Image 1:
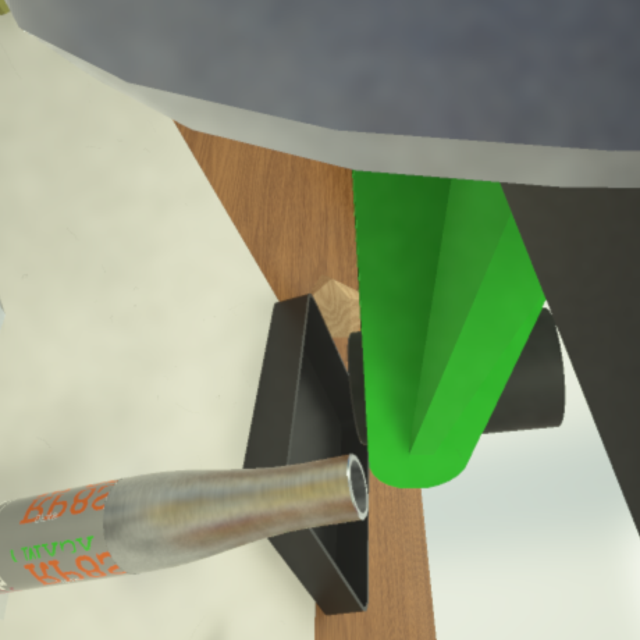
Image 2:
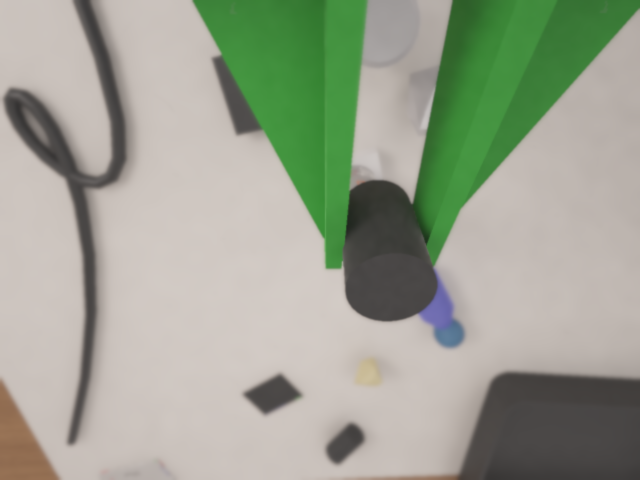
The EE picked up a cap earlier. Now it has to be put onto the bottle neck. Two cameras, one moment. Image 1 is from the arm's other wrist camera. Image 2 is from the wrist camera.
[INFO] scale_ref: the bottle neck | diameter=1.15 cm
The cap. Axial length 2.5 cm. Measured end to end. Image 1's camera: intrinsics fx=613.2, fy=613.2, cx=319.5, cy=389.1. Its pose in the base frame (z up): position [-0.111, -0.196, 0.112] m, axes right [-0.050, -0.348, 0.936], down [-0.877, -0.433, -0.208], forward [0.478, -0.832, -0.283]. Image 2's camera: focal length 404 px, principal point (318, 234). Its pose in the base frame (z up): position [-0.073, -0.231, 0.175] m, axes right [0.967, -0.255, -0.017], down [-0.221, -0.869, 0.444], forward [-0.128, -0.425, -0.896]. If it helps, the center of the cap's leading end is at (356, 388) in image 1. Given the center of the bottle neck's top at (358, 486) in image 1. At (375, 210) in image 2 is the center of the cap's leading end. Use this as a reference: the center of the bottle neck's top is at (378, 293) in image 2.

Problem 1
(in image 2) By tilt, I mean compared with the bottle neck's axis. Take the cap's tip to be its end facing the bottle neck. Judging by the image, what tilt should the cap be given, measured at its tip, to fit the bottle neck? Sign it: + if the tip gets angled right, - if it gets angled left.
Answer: -2°
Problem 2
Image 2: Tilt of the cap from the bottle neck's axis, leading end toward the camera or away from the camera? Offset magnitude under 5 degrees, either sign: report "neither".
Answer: Toward
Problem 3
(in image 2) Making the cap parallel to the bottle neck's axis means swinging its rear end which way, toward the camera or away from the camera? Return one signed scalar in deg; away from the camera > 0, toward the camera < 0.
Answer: -9
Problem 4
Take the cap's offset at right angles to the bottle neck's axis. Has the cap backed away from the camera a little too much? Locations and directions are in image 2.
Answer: No
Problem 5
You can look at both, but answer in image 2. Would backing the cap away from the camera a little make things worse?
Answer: No
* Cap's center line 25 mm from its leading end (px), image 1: (546, 367)
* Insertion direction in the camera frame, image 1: [-0.94, 0.21, 0.28]
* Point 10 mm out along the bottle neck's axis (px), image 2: (383, 316)
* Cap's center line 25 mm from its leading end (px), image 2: (390, 288)
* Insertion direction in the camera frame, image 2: [0.02, -0.44, 0.90]
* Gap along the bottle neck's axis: 9 mm
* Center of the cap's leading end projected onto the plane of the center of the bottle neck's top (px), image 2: (371, 196)
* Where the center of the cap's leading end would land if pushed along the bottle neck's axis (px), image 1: (298, 401)
